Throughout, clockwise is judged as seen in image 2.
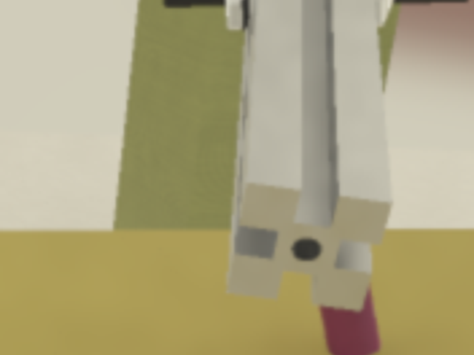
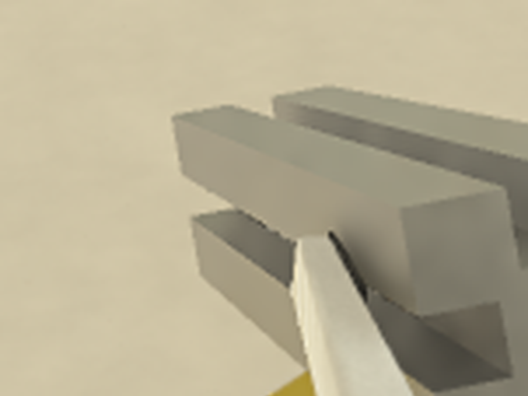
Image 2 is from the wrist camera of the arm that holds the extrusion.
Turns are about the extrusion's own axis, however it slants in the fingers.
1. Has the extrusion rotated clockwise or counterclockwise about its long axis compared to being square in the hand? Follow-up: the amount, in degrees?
11 deg counterclockwise

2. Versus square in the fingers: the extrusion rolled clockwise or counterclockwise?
Counterclockwise
